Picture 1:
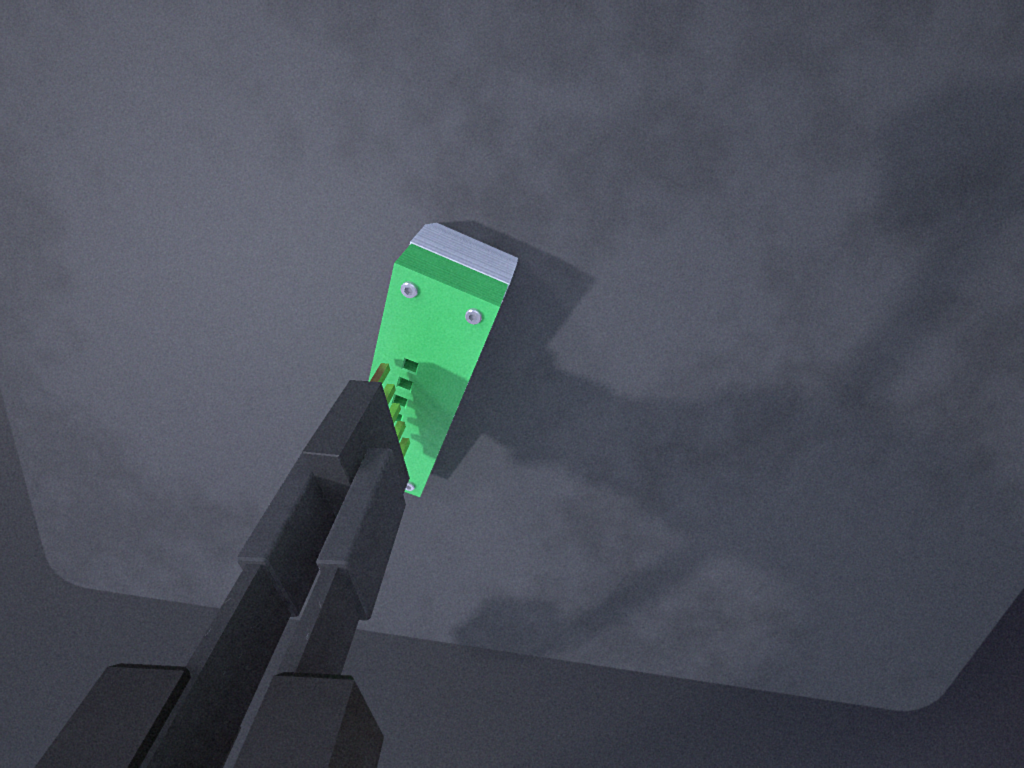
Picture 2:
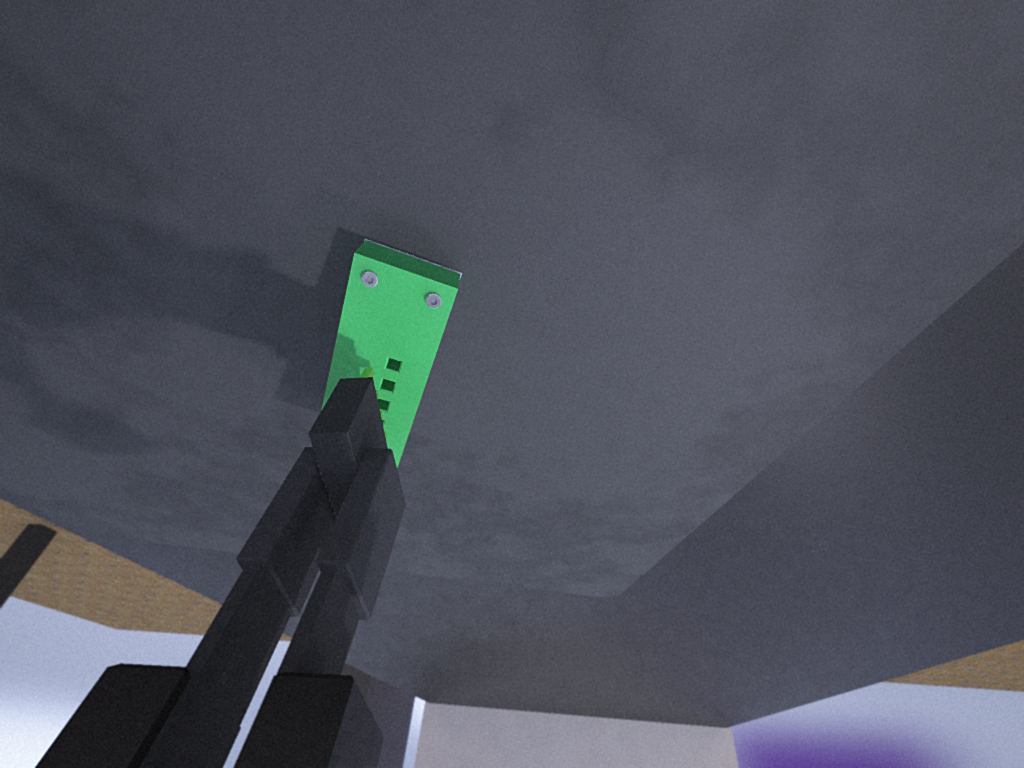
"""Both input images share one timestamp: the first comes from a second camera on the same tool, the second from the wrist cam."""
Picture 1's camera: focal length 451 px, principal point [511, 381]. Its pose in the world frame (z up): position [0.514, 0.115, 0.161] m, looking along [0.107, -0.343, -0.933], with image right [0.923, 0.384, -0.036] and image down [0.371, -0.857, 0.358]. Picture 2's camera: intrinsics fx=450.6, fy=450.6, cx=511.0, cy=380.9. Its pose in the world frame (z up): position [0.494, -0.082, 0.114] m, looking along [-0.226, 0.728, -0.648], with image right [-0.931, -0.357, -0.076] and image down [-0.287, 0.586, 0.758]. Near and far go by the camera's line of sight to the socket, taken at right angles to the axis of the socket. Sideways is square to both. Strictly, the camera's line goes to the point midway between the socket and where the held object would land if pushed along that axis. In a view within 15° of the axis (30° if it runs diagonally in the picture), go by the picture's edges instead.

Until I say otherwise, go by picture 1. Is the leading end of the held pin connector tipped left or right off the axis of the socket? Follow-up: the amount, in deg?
1.0 deg left
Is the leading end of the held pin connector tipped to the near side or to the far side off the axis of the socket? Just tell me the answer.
near side
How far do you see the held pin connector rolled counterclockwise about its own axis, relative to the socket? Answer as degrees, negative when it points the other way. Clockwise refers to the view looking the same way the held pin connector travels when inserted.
22.9
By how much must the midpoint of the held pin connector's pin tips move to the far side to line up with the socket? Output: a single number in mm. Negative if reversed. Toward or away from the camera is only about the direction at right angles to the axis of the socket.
1.3
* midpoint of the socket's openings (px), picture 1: [399, 401]
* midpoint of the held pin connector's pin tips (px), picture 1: [396, 406]
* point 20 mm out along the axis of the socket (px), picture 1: [375, 446]
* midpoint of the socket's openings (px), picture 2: [381, 405]
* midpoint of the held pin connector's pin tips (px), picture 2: [378, 414]
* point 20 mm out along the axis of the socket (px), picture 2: [367, 444]
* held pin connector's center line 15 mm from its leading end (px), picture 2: [367, 443]
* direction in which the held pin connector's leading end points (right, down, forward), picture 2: [-0.04, -0.50, 0.87]
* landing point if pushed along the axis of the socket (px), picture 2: [381, 408]
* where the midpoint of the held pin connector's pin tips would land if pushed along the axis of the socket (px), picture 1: [400, 399]
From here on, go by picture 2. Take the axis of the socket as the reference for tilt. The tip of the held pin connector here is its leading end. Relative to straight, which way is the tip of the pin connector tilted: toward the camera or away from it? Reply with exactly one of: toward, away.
away
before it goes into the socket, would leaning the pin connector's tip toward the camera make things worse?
no
